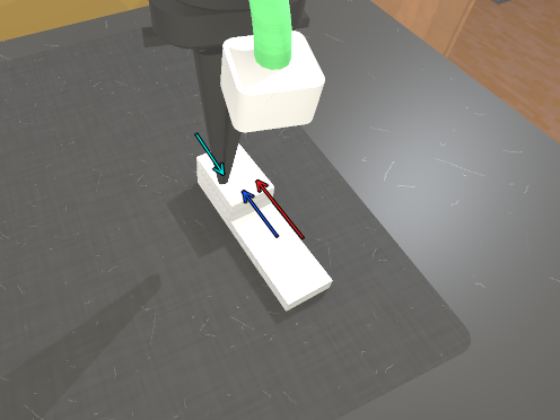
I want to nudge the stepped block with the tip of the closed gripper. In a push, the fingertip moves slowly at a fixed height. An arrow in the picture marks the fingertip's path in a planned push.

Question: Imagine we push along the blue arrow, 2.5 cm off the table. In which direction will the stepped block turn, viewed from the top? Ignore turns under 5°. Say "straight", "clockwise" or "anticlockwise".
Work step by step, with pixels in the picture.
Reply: The push goes from [276, 236] to [243, 191].
In the picture, it goes mostly up.
The center of mass is at [247, 205]. Projected to the push's height, it's at [248, 197].
The push's line passes through the center of mass.
Pushing up, through the center of mass, slides it with almost no turn.
Answer: straight
